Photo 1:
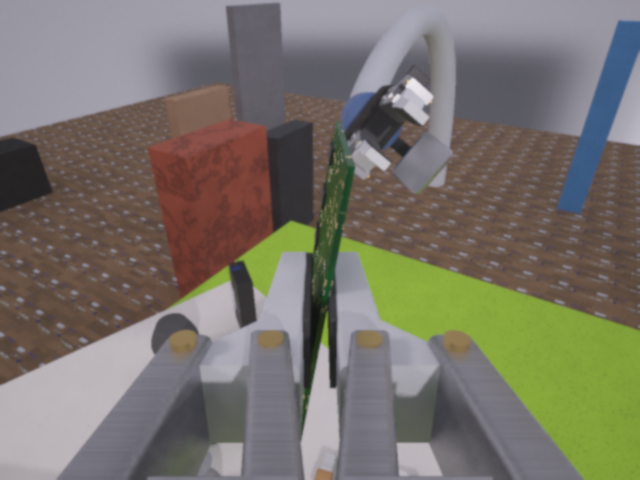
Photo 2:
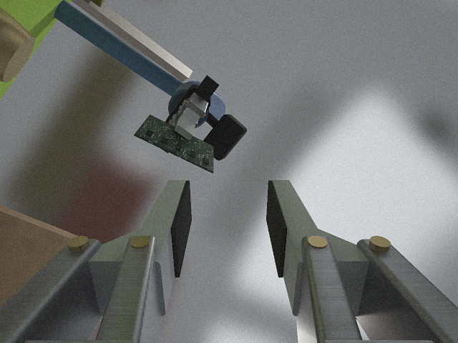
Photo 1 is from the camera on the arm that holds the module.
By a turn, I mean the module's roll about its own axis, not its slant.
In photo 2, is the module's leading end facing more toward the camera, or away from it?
Toward

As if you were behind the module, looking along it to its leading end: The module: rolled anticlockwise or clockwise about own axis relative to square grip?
Clockwise

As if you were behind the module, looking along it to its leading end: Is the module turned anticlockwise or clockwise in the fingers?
Clockwise
